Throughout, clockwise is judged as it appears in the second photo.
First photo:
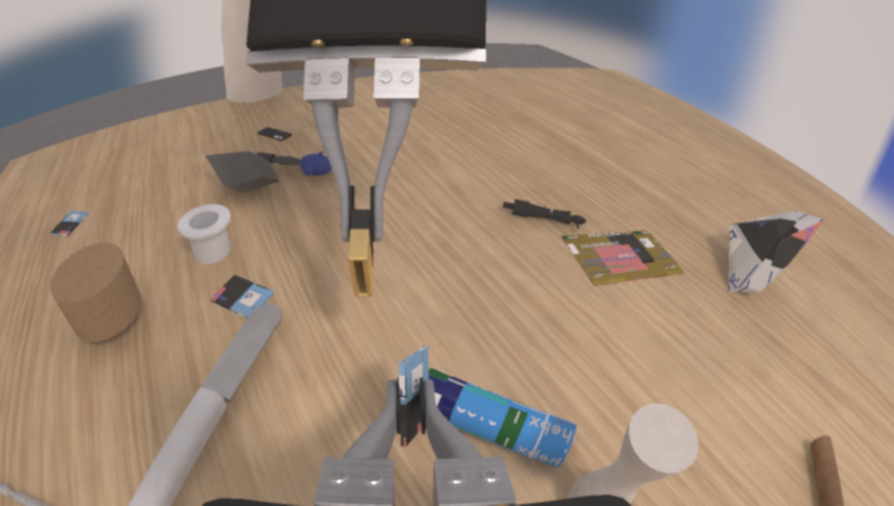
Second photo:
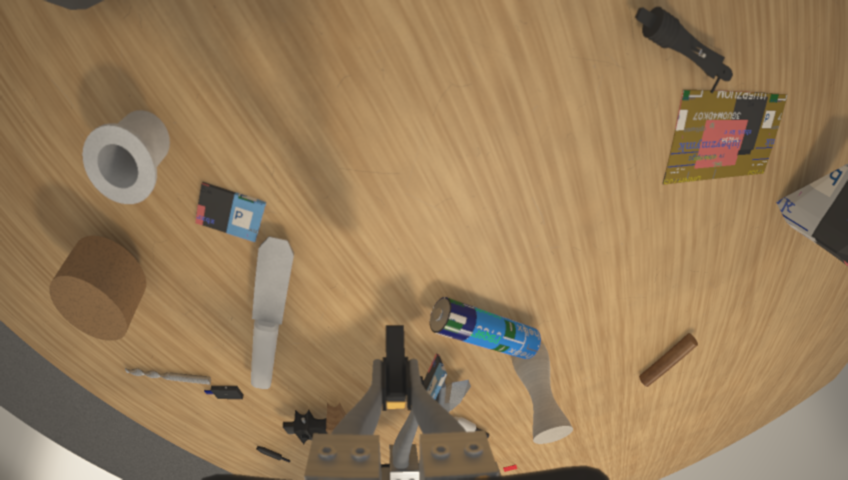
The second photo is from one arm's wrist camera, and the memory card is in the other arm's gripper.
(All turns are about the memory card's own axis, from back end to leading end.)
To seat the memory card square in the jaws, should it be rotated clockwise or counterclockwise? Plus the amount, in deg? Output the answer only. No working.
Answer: 22° counterclockwise
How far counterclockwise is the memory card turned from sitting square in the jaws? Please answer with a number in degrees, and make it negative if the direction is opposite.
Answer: -22
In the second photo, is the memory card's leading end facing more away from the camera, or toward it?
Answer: toward
